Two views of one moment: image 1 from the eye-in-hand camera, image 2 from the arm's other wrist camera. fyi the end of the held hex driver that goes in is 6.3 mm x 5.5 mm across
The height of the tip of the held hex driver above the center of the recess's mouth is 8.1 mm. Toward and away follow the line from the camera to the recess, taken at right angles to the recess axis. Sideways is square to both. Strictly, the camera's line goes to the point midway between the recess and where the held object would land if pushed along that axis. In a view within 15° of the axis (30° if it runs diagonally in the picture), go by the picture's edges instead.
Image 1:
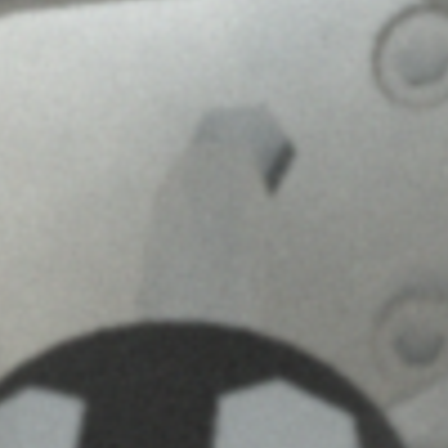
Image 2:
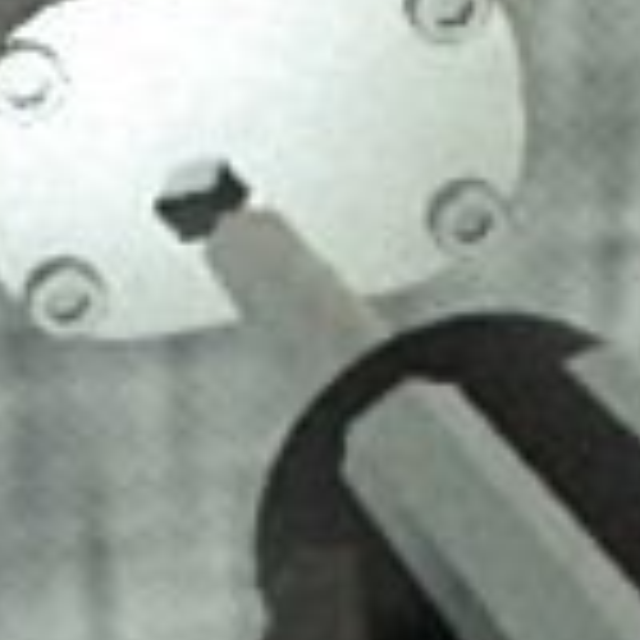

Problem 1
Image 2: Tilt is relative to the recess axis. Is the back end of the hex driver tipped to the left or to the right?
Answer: right

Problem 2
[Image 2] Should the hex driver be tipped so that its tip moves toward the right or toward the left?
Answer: Its tip should move toward the right.

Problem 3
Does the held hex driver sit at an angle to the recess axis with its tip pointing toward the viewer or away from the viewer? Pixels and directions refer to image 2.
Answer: Away

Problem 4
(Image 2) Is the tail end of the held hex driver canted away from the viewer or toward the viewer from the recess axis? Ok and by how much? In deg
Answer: Toward, 7°

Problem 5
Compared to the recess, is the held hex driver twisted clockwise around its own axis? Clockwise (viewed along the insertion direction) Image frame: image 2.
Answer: Yes

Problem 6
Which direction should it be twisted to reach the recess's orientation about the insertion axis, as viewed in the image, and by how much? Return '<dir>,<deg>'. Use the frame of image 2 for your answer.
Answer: counterclockwise,9

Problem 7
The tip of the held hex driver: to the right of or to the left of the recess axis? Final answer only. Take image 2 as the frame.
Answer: Right
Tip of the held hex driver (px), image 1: (212, 191)
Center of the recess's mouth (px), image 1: (236, 159)
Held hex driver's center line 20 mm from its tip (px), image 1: (193, 333)
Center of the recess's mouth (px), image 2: (202, 200)
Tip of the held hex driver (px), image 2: (247, 248)
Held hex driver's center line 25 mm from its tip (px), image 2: (359, 384)
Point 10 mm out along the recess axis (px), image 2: (231, 265)
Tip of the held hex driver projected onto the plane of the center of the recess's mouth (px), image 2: (223, 196)
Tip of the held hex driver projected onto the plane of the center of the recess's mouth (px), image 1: (210, 161)
